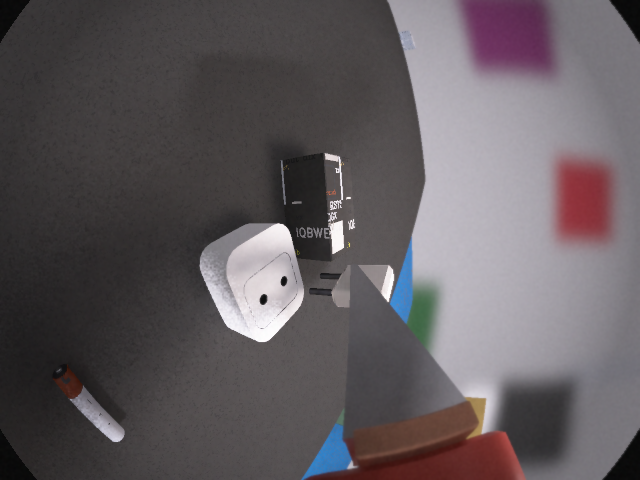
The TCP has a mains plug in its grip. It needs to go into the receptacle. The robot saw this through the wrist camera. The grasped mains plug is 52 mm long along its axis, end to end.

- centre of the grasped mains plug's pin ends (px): (315, 283)
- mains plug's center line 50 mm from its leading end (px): (387, 286)
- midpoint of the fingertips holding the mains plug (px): (355, 280)
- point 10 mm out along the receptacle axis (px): (288, 293)
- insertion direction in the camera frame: [-0.86, -0.03, 0.51]
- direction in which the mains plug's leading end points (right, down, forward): [-0.90, 0.03, 0.43]
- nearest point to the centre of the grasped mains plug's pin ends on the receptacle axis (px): (278, 290)
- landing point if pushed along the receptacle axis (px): (312, 282)

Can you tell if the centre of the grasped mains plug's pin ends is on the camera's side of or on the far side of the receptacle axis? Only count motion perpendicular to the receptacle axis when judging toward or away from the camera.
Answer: far side

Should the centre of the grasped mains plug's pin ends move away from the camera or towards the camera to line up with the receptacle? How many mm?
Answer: towards, 38.7 mm

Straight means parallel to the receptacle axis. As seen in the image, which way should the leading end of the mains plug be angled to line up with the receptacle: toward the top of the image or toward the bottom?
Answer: top

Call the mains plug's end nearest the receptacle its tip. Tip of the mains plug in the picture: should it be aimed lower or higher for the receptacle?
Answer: higher

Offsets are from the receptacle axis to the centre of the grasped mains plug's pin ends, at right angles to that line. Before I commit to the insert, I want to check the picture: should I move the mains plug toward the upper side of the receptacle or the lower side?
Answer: Move it toward the lower side in the picture.

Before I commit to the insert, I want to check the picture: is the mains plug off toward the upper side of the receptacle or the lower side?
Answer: It's off toward the upper side in the picture.

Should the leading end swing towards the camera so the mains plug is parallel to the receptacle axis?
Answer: no

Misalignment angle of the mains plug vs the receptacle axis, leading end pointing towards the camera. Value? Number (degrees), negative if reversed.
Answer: 4
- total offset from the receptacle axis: 39.8 mm
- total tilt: 6°
